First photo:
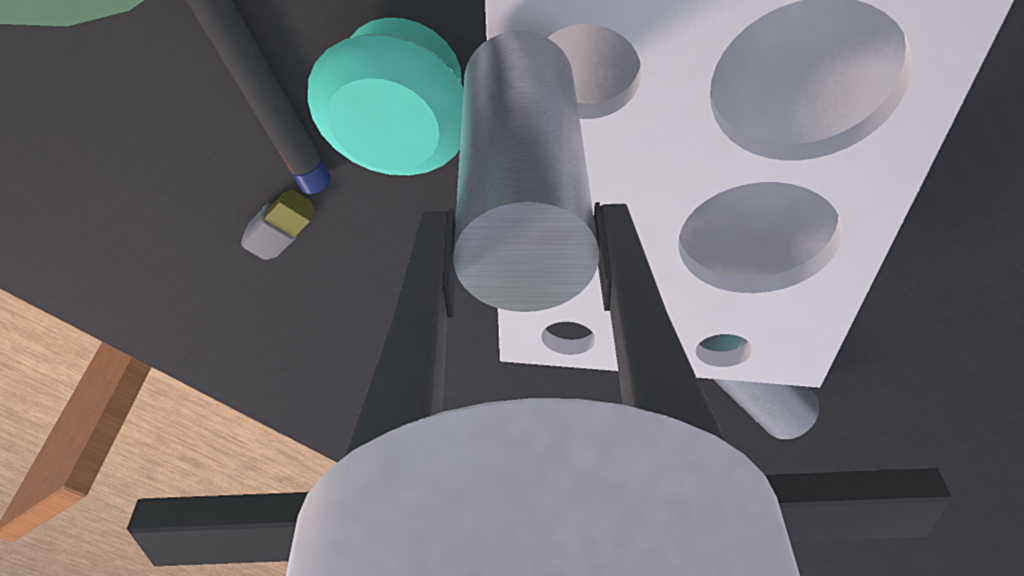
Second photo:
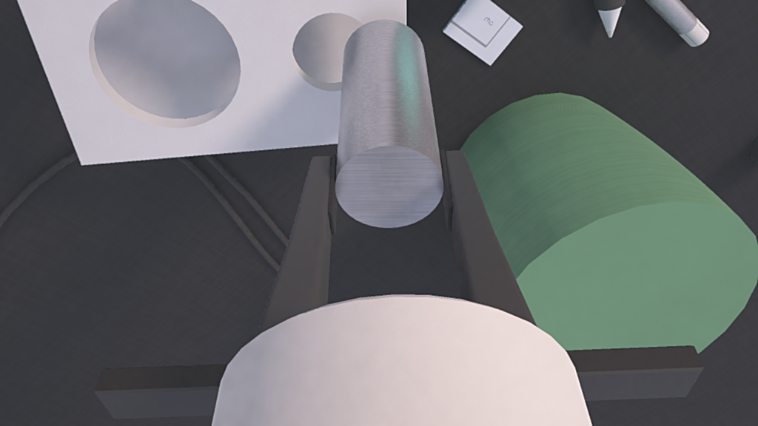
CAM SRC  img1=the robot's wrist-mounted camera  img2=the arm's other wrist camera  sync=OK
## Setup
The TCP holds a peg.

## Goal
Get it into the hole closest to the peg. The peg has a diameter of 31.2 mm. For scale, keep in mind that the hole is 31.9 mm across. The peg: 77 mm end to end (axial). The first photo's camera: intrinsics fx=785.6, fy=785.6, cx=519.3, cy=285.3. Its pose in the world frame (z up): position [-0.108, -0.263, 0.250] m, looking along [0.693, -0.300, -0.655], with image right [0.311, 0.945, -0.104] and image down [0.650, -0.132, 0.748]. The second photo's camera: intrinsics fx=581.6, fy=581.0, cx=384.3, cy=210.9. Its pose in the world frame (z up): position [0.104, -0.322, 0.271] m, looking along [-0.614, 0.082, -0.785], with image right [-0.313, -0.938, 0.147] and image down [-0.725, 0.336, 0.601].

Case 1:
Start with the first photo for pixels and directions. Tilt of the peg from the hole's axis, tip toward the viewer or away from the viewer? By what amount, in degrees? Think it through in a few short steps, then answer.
If it were straight, the peg would be seen about 35° from end-on
It's seen about 29° from end-on
Its tail end leans 35 - 29 = 6° toward the viewer, so its tip points away from the viewer
=> 6 degrees away
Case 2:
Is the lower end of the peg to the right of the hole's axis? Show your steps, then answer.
Tip at [518, 82], hole at [585, 74]
Gap along the axis ≈ 6.8 mm
Pushed straight in, it lands at [521, 69]
Its miss has a component of 64.6 px to the left
Scale that way ≈ 3.44 px/mm
Offset = 64.6 / 3.44 = 18.8 mm
=> no
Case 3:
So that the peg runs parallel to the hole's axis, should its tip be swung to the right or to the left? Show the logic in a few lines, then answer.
Tip at [518, 82]
50 mm back along its center line: [523, 186]
If it were straight, that would be at [497, 201]
The difference has a component of 24.1 px to the right
At about 4.14 px/mm, that's 24.1 / 4.14 = 5.8 mm
Its tail end leans asin(5.8 / 50) = 7° that way, so its tip points to the left
=> right
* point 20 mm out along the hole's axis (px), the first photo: [582, 115]
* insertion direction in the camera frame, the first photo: [0.10, -0.75, 0.66]
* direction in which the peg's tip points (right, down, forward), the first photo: [-0.02, -0.68, 0.73]
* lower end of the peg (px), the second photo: [383, 58]
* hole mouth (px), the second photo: [333, 53]
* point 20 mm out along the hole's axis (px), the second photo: [337, 75]
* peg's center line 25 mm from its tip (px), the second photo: [385, 93]
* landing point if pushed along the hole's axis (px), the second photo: [381, 51]
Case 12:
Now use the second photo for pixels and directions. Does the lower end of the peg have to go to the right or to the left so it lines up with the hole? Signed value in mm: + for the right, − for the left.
-18.2
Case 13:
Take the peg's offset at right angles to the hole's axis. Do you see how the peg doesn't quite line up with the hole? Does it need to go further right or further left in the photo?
It needs to go further left.
